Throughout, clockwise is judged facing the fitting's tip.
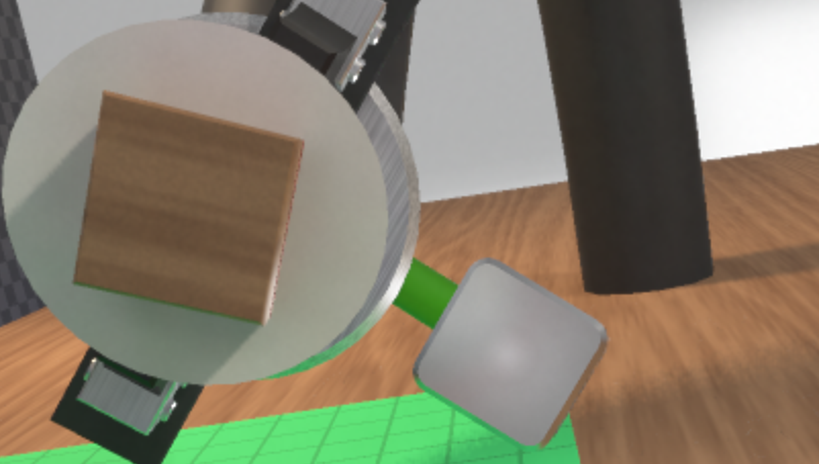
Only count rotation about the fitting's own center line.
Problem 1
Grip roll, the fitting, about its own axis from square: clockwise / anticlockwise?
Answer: Anticlockwise
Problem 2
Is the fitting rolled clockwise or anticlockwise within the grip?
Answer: Anticlockwise
